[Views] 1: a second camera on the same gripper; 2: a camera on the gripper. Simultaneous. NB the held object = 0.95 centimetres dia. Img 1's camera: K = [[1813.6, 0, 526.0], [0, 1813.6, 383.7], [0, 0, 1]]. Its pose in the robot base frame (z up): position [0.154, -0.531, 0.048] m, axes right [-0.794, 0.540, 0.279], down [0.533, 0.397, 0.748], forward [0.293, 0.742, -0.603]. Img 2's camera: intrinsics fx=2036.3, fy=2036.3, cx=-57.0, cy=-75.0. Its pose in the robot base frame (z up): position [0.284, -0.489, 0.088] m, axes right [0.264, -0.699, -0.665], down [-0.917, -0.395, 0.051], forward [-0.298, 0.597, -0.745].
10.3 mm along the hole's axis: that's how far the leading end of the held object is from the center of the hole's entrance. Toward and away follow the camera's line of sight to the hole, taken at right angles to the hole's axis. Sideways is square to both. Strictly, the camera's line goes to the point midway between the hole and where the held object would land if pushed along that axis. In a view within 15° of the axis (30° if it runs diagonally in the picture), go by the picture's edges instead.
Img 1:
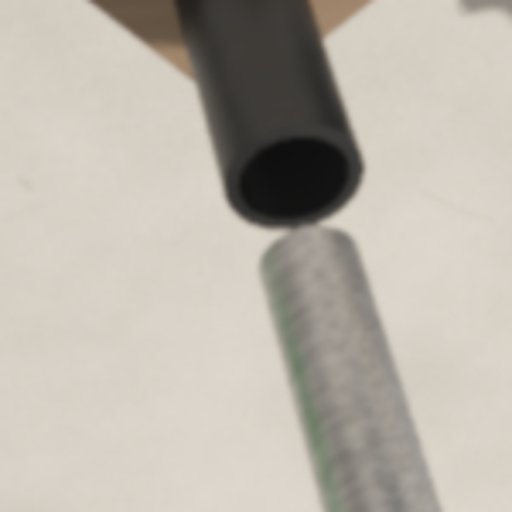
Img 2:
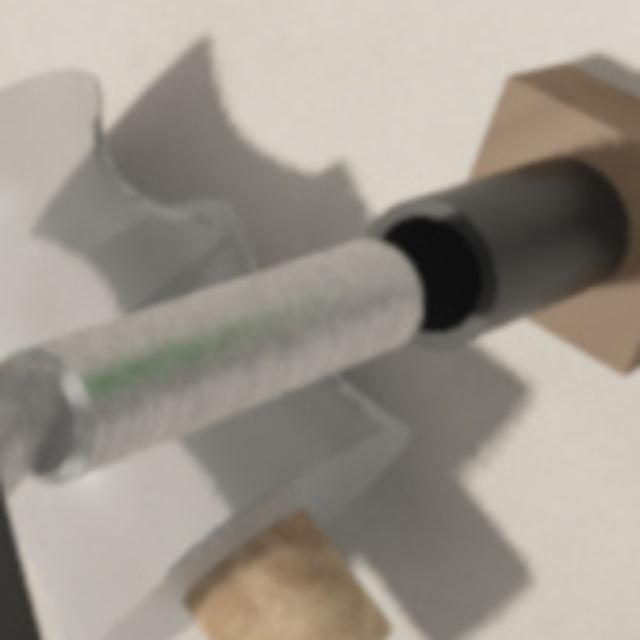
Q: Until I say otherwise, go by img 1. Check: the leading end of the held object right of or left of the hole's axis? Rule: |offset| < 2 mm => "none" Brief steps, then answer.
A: Leading end at [307, 255], hole at [294, 179]
Gap along the axis ≈ 10.3 mm
Pushed straight in, it lands at [284, 179]
Its miss has a component of 9.4 px left
Scale that way ≈ 10.59 px/mm
Offset = 9.4 / 10.59 = 0.9 mm
Final answer: none
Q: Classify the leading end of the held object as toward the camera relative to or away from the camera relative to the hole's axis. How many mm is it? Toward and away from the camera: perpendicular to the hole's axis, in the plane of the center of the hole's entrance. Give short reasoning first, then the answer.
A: Img 1: leading end at [307, 255], hole at [294, 179]
Img 2: leading end at [377, 293], hole at [427, 274]
Let g be the gap along the axis, d the offset away from img 1's camera, and s the offset to the right in img 1
s ≈ -0.9 mm
In img 1 it looks 7.0 mm out along the axis: 0.7 g + 0.71 d = 7.0
In img 2 it looks 0.1 mm across the axis (down is positive): -0.97 d + 0.25 s = 0.1
Solving: g = 10.3 mm, d = -0.3 mm
Final answer: Toward, 0.3 mm
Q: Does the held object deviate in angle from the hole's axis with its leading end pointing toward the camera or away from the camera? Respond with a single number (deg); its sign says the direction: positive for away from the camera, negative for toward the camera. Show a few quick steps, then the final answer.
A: If it were straight, the held object would be seen about 47° from end-on
It's seen about 47° from end-on
Its rear end leans 47 - 47 = 0°
Final answer: 0
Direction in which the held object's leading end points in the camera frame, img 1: [-0.28, -0.75, 0.60]
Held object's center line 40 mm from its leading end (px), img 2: [93, 397]
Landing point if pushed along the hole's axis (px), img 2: [436, 271]
